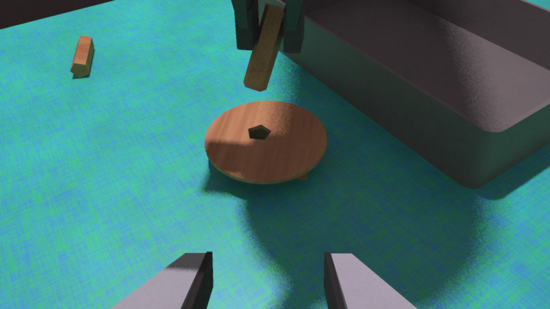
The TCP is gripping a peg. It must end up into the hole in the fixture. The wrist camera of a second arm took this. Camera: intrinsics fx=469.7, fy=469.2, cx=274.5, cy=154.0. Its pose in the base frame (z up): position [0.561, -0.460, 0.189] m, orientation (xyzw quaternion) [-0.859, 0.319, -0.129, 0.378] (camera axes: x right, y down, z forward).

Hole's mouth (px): (259, 132)
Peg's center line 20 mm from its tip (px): (265, 49)
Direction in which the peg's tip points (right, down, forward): [-0.30, 0.87, 0.40]
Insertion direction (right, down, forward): [0.02, 0.73, 0.68]
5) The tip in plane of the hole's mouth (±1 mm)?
No
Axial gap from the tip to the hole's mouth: 37.8 mm
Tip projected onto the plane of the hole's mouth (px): (257, 142)
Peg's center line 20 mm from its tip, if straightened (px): (252, 52)
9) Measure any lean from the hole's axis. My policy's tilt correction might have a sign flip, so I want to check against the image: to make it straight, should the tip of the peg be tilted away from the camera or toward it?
The tip should be tilted away from the camera.
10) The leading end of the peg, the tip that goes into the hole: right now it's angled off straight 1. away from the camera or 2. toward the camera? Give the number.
2
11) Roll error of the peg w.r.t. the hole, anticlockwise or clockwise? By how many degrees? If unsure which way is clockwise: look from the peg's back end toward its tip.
0°
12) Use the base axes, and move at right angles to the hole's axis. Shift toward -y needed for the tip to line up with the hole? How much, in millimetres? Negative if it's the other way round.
-6.2
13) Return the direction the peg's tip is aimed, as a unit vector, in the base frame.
[-0.43, -0.03, -0.90]
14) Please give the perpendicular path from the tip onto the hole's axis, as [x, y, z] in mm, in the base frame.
[6.1, 6.2, 0.0]
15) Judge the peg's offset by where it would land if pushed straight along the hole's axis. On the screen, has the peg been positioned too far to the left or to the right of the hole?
It has been positioned too far to the left.
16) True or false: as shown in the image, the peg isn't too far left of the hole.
False
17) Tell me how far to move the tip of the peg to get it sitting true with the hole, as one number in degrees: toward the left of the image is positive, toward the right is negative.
-19°
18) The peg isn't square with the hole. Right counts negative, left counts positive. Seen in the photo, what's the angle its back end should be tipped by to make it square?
19°
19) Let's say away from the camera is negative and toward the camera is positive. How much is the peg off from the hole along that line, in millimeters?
+8.6 mm
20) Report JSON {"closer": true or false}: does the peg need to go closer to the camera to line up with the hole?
{"closer": false}
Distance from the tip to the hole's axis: 8.7 mm
